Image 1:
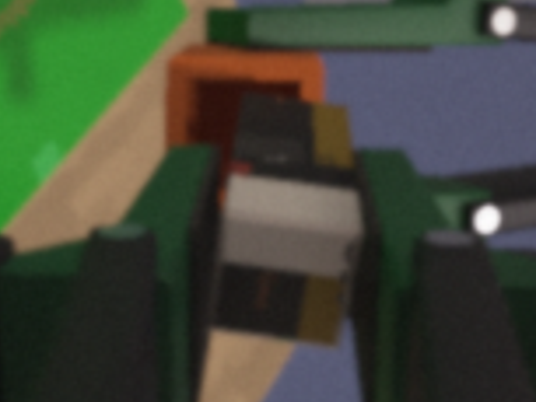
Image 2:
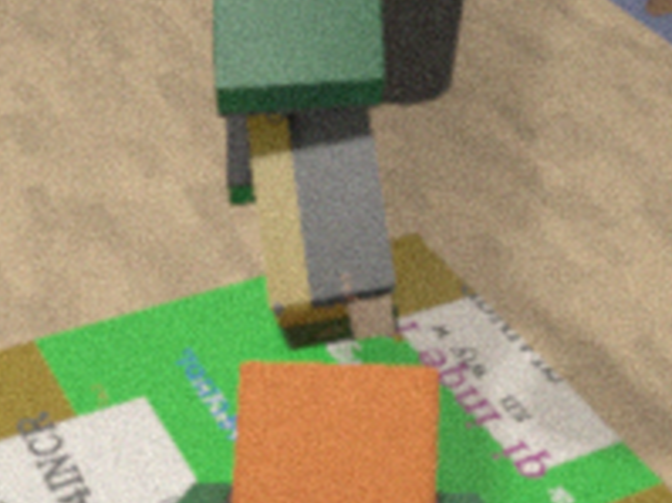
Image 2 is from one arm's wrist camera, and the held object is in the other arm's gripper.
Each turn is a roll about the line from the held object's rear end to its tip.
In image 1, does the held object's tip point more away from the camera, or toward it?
away
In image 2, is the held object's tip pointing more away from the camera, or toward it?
toward
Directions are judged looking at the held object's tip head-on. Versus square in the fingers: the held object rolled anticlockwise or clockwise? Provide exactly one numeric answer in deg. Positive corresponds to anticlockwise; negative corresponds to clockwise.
7
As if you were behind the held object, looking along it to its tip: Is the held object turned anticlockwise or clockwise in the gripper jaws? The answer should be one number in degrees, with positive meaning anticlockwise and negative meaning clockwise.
-7
